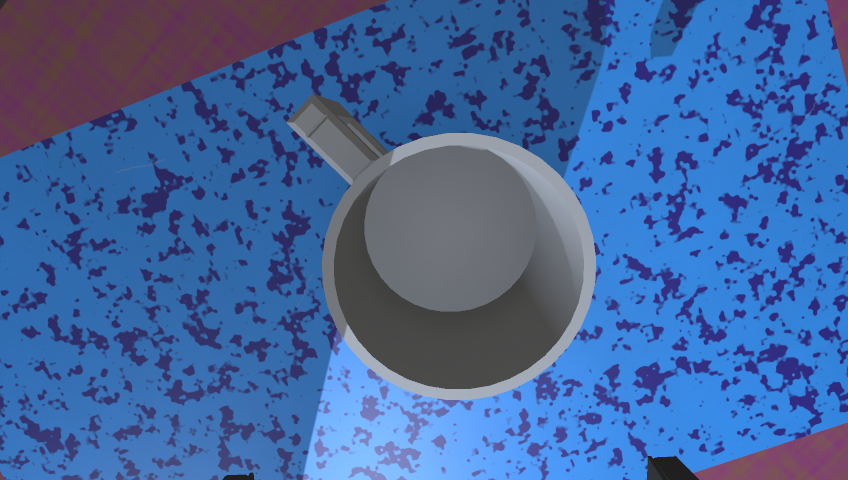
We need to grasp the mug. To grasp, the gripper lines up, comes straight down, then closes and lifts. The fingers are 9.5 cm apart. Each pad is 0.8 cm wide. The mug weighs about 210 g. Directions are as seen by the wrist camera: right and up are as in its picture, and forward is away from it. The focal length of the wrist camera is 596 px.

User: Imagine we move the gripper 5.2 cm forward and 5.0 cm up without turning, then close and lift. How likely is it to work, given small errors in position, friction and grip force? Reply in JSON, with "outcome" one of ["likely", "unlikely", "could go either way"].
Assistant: {"outcome": "likely"}
